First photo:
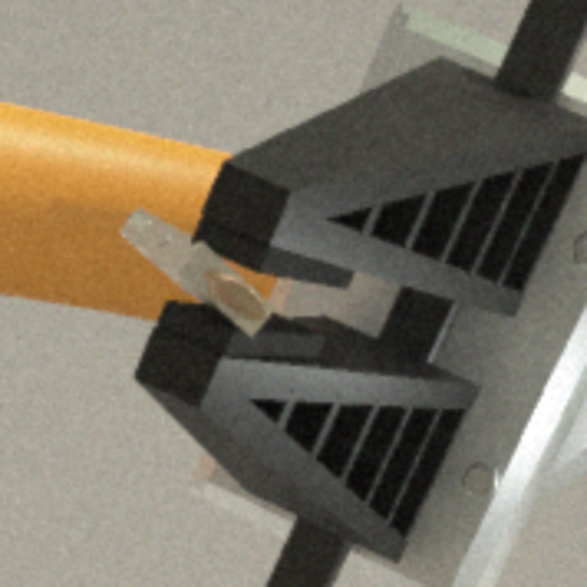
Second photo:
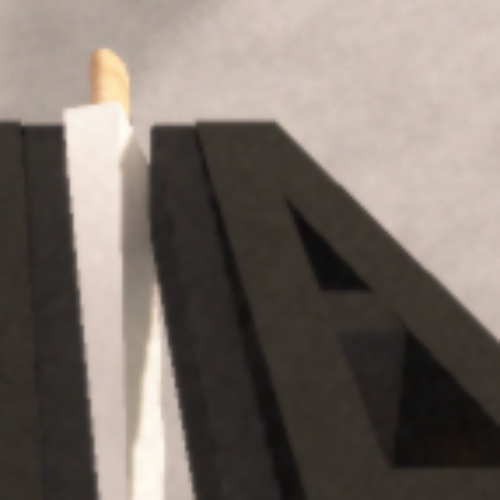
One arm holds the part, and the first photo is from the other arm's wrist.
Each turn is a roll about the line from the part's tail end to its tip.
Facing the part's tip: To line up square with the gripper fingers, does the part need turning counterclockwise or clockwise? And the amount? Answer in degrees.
18 degrees counterclockwise
